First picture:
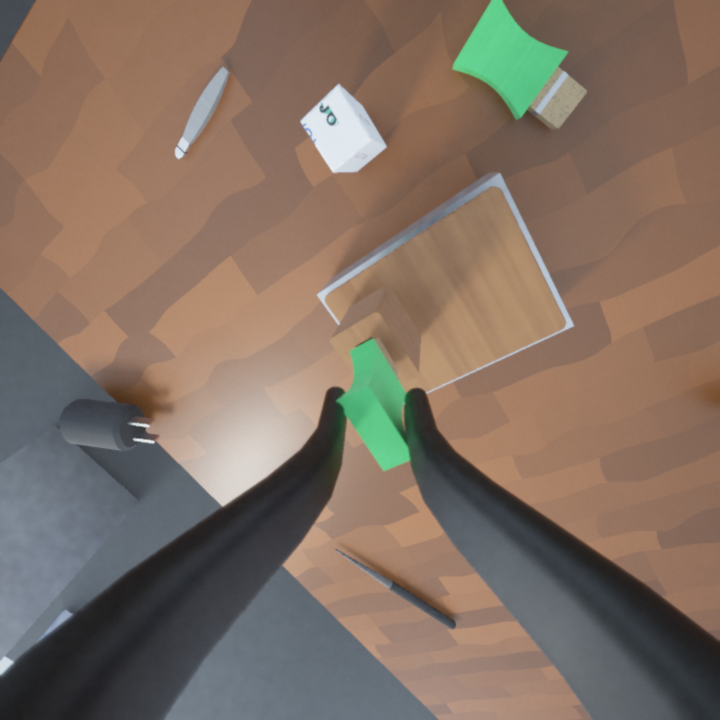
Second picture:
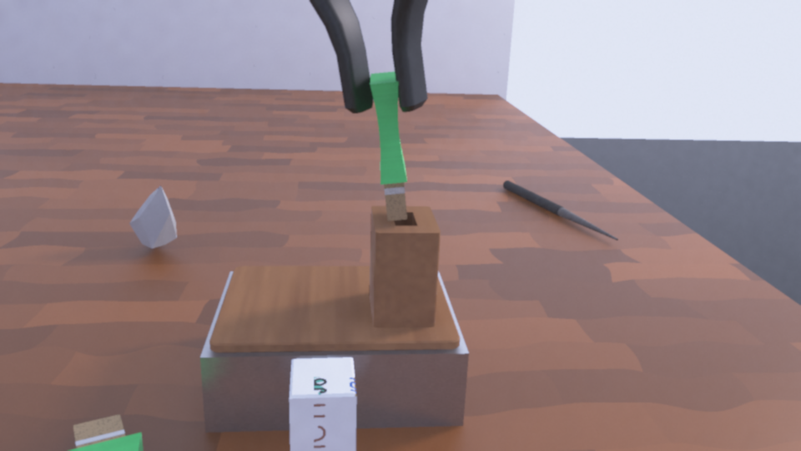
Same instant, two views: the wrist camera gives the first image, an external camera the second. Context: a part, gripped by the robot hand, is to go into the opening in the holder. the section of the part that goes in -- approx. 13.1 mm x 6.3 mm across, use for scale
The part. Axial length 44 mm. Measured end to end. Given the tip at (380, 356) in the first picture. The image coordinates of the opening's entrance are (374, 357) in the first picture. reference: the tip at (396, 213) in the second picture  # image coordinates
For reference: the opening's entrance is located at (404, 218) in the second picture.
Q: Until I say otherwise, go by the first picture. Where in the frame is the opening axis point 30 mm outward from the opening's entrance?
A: (359, 407)

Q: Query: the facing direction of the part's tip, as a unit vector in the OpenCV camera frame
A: [0.07, -0.39, 0.92]

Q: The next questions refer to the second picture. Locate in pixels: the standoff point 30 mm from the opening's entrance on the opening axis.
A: (408, 127)

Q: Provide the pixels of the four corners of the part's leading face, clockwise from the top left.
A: (387, 208), (405, 206), (406, 219), (388, 221)

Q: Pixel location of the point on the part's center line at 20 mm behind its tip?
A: (391, 154)

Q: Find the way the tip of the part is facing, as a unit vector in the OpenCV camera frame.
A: [0.09, 0.93, 0.35]

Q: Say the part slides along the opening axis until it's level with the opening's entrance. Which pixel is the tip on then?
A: (396, 218)

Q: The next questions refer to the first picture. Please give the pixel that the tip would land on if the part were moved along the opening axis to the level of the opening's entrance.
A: (380, 354)

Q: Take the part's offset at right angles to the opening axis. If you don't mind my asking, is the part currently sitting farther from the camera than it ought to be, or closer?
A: closer

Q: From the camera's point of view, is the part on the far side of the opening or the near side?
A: The near side

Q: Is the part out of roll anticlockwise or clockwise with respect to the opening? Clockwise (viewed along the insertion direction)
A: Clockwise

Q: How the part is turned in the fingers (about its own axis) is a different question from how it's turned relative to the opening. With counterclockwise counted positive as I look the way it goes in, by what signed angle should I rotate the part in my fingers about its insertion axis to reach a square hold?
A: -30.7°

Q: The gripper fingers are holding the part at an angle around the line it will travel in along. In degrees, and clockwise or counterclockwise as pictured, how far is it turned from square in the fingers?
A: 30.7 degrees, counterclockwise

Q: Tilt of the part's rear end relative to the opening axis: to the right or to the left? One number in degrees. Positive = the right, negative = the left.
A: 4.5

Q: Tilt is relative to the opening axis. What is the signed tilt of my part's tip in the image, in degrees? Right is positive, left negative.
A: -4.5°

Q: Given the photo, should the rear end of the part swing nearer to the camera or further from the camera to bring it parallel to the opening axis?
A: Further

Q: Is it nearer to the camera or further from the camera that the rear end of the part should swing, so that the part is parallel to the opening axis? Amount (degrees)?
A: 5.7° further
